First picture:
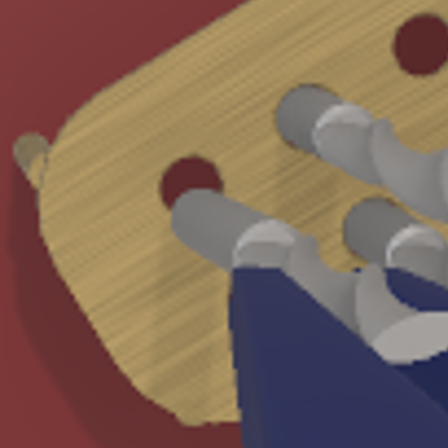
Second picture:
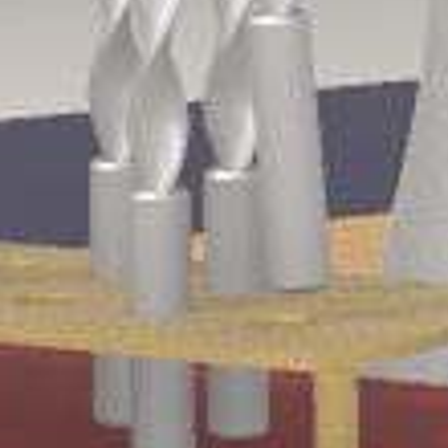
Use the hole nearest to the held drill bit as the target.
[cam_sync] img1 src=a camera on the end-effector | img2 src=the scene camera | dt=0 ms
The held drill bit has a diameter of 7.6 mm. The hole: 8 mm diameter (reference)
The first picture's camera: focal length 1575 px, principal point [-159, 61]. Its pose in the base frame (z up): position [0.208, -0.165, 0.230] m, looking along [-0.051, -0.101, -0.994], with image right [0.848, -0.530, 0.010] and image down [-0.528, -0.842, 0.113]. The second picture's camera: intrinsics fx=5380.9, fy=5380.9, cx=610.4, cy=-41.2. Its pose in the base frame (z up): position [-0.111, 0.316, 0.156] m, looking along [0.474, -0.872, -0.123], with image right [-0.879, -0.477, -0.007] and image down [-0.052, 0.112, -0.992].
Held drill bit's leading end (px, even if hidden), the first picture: [199, 218]
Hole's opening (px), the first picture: [193, 188]
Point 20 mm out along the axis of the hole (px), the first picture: [233, 222]
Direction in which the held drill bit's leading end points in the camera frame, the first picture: [0.00, -0.02, 1.00]
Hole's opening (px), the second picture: [280, 322]
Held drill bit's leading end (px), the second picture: [301, 286]
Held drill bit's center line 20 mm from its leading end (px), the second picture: [286, 123]
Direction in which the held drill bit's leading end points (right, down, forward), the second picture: [0.08, 0.98, 0.18]
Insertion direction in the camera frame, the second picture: [0.01, 0.99, 0.12]
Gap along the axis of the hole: 4.1 mm
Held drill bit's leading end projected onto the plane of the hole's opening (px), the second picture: [302, 320]
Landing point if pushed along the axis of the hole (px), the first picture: [192, 211]

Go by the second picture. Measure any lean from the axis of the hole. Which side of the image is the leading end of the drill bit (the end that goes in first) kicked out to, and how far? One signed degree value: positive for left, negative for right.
-4°

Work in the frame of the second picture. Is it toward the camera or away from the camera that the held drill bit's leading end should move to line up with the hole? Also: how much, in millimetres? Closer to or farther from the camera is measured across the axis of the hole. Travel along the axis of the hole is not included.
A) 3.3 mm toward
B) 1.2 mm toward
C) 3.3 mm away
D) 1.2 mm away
B

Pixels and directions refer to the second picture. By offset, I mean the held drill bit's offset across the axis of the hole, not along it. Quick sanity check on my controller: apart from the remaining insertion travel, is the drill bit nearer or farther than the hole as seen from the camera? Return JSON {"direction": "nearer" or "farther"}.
{"direction": "farther"}
